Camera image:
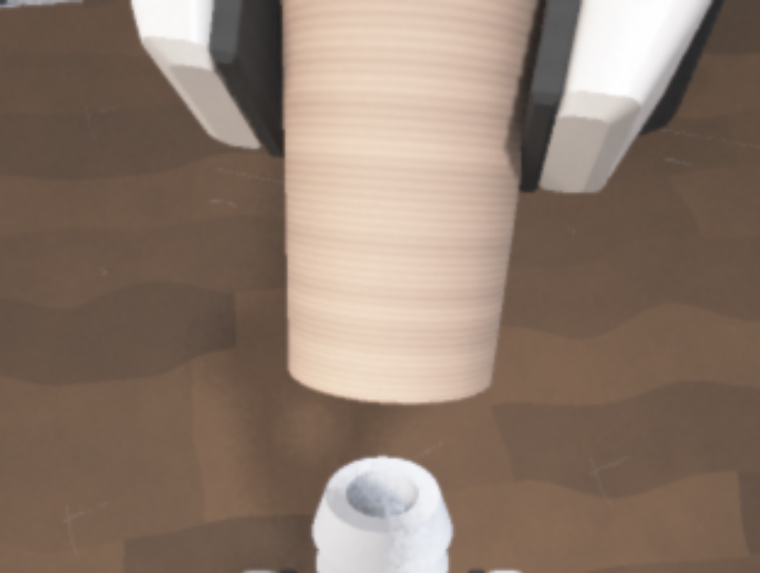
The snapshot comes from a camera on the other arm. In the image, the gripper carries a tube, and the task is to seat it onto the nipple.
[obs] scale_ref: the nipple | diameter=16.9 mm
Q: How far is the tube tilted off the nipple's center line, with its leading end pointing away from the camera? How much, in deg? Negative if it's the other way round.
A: -16

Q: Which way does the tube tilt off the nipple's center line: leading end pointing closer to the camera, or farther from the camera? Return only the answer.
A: closer

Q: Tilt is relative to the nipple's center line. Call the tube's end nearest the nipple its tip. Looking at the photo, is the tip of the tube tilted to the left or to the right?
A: To the left.

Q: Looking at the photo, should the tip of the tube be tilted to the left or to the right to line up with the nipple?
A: To the right.

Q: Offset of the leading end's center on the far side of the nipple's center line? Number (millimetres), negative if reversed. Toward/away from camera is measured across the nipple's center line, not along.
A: +3

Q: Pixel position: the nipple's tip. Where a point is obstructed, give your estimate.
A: [382, 492]

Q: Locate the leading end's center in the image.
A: [390, 374]

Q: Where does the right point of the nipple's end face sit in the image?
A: [439, 493]

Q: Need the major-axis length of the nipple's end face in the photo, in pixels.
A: 114

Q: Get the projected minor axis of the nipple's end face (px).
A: 74

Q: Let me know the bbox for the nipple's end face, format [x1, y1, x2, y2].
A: [325, 457, 439, 532]

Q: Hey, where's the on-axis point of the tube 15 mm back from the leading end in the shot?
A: [400, 207]

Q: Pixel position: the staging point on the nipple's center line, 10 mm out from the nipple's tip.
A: [382, 418]

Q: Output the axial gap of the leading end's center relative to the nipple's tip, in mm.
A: 13

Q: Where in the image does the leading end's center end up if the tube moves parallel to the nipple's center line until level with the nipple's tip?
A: [389, 476]

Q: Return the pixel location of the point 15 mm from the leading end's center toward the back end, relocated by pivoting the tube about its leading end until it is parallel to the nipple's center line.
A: [391, 216]
